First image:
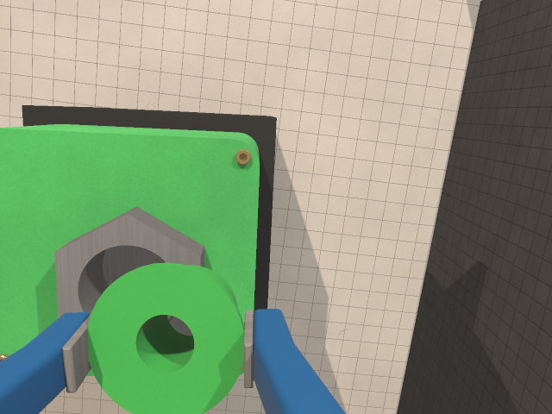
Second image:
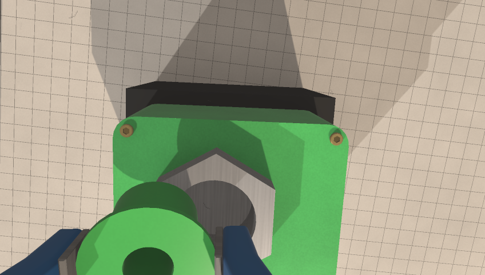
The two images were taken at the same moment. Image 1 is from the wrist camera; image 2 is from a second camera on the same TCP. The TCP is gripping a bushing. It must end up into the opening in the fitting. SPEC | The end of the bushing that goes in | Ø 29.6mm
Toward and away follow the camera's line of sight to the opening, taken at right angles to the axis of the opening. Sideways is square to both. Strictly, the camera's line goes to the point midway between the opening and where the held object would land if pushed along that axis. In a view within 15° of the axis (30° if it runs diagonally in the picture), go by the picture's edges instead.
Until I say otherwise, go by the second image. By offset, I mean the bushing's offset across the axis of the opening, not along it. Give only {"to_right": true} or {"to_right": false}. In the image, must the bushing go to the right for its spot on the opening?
{"to_right": true}
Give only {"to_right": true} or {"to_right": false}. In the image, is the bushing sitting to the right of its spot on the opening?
{"to_right": false}
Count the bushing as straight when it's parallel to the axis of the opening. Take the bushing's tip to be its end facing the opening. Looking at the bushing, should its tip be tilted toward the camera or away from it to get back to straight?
away
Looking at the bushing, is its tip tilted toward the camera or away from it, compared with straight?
toward
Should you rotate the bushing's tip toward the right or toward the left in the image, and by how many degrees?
Toward the right, 7°
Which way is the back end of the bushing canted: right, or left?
It's canted right.
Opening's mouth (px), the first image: (128, 293)
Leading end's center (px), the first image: (190, 312)
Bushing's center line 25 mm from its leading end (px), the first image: (167, 340)
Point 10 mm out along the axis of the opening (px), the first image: (119, 306)
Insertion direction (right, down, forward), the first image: [-0.04, -0.21, 0.98]
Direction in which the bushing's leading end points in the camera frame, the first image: [0.04, -0.06, 1.00]
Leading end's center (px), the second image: (155, 219)
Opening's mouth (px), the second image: (213, 221)
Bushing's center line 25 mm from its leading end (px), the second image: (149, 264)
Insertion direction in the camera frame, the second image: [-0.04, -0.19, 0.98]
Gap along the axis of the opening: 7 mm
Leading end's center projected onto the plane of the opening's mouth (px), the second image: (158, 212)
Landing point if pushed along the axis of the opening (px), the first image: (193, 303)
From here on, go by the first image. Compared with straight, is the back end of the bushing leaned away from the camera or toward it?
Toward the camera
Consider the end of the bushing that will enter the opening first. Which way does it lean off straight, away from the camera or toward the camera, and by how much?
Away from the camera, 5°
